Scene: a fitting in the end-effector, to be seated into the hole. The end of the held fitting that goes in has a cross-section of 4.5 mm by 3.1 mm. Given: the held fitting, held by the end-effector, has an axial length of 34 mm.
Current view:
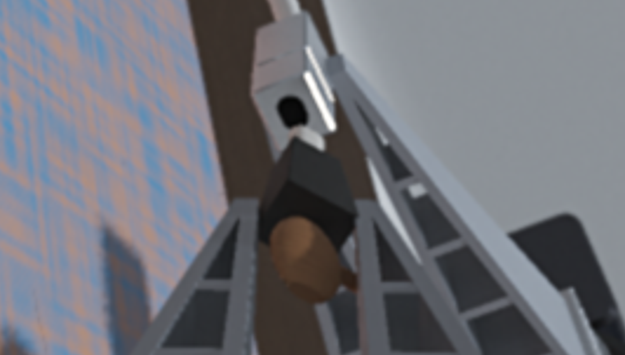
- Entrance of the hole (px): (292, 112)
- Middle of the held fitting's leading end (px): (305, 139)
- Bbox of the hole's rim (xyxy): [276, 95, 309, 130]
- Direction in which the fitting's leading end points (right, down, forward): [0.05, -0.29, 0.95]
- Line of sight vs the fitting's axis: 25.4 degrees
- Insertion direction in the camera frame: [0.05, -0.29, 0.95]
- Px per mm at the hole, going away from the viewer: 7.1
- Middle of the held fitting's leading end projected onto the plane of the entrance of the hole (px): (304, 107)
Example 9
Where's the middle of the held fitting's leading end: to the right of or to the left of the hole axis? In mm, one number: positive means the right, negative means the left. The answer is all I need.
1.6
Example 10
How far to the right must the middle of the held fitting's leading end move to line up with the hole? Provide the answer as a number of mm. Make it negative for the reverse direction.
-1.6
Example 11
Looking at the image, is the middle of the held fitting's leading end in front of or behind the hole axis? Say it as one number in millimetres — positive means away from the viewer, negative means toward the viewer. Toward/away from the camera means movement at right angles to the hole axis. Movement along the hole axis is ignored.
-0.7
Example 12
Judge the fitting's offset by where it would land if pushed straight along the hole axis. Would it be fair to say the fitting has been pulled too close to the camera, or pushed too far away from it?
pulled
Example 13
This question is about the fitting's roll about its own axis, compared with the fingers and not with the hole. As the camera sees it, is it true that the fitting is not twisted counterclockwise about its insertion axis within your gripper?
Yes
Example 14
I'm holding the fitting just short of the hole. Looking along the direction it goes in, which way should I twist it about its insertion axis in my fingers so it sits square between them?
Counterclockwise
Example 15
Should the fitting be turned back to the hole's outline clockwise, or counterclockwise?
clockwise
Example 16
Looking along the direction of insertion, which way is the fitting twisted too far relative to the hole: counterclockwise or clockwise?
counterclockwise
